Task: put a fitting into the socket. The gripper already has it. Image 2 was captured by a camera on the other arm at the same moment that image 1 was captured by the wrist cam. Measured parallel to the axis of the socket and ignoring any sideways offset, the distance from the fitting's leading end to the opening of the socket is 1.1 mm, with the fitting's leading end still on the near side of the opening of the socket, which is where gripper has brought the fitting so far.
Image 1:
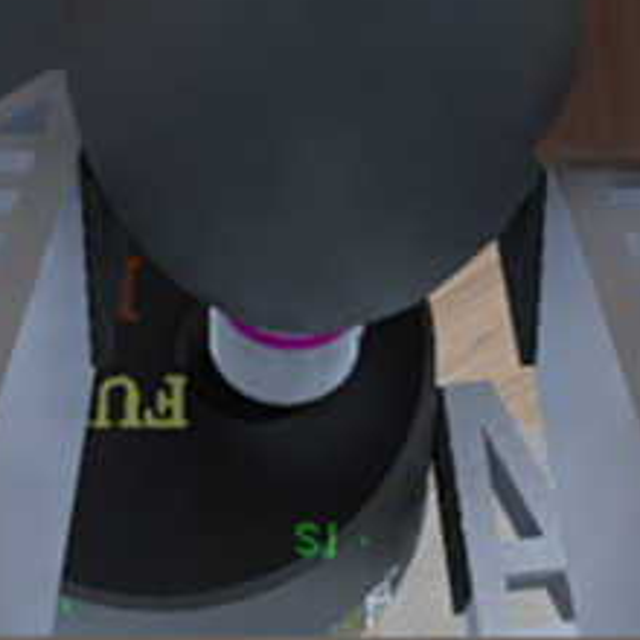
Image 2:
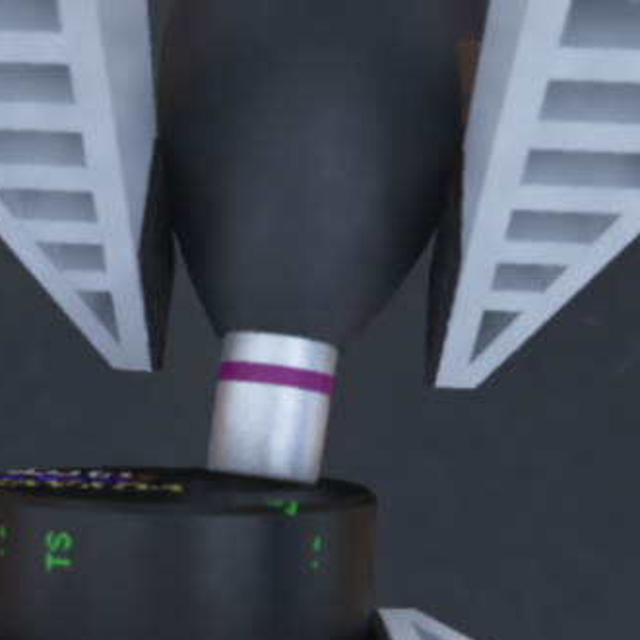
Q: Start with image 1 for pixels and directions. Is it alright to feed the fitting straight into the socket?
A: No. Swing the fitting's tail end 7° to the left and 5° nearer to the camera, pivoting on its tip. Move the fitting 2.3 mm to the left. Then slide it straight in.

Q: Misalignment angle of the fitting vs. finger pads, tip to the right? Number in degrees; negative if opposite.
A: -4
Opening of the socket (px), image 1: [258, 348]
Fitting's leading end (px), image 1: [283, 341]
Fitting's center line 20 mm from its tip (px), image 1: [298, 217]
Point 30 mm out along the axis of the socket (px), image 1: [236, 188]
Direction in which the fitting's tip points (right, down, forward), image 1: [-0.06, 0.54, 0.84]
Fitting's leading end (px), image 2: [261, 476]
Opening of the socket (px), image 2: [241, 485]
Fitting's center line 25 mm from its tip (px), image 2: [293, 257]
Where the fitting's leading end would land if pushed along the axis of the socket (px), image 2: [261, 485]
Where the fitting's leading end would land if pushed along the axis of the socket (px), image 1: [284, 346]
